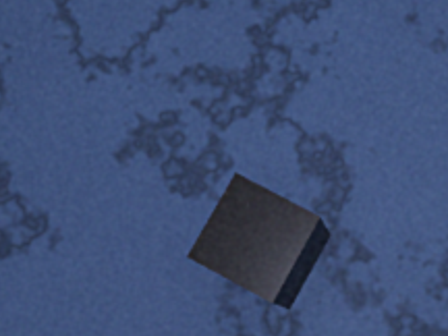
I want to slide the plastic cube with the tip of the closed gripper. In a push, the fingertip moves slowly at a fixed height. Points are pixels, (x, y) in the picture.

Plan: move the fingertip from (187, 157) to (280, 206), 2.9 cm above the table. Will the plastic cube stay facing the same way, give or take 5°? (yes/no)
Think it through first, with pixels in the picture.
In the picture, it goes mostly right.
The center of mass is at (264, 245). Projected to the push's height, it's at (259, 241).
The push's line passes above the center of mass.
Pushing right, above the center of mass, turns it clockwise.
Answer: no
